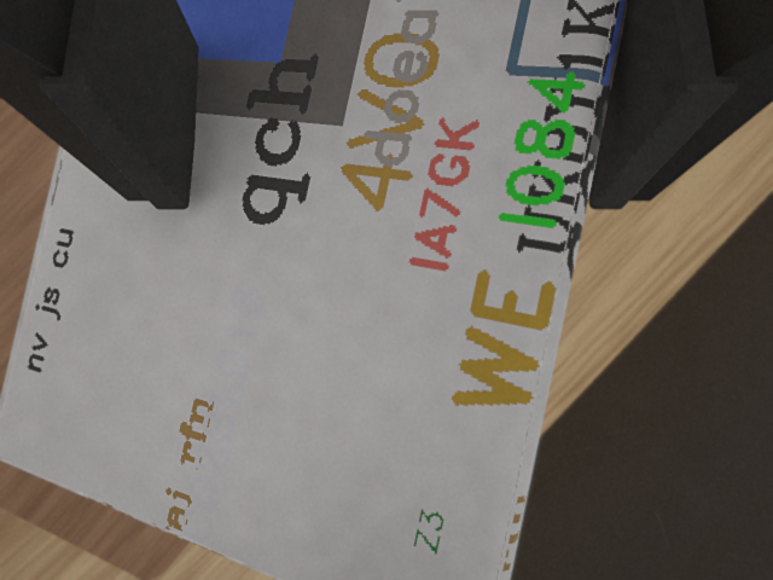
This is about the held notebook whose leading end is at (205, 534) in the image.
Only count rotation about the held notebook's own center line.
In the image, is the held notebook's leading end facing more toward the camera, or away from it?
away

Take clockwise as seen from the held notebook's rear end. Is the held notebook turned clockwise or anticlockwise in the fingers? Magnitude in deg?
21.4° clockwise
